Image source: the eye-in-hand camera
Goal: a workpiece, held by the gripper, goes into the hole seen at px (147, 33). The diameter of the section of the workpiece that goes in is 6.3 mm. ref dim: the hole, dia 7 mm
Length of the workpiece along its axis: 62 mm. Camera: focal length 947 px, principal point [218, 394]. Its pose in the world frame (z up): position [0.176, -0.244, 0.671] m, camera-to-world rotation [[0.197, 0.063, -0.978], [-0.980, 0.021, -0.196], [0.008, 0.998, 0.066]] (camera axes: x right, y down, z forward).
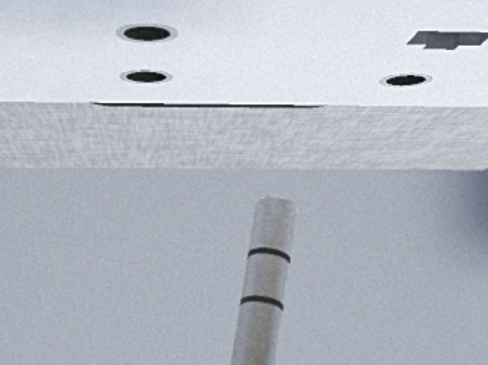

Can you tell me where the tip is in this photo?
[277, 201]
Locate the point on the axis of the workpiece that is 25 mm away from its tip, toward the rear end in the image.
[253, 358]
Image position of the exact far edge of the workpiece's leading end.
[275, 208]
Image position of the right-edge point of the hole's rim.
[170, 33]
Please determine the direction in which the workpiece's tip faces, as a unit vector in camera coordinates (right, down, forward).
[0.15, -0.95, 0.26]
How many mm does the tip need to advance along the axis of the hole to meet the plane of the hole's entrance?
25.1 mm
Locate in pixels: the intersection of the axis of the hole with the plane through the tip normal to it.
[149, 203]
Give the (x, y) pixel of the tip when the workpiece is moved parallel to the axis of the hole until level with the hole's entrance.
[276, 31]
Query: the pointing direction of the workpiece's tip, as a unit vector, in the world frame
[-0.28, -0.22, -0.93]
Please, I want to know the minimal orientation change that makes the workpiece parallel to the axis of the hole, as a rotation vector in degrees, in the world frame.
[13, -16, 0]
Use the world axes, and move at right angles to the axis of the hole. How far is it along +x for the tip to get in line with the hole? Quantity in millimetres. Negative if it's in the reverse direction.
-4.3
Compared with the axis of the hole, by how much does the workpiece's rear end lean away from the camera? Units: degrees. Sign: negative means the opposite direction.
-19
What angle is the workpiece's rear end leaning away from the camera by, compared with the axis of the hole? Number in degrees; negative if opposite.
-19
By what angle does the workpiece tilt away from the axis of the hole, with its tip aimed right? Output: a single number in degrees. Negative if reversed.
+9
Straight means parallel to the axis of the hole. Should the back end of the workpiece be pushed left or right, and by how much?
Right, 9°
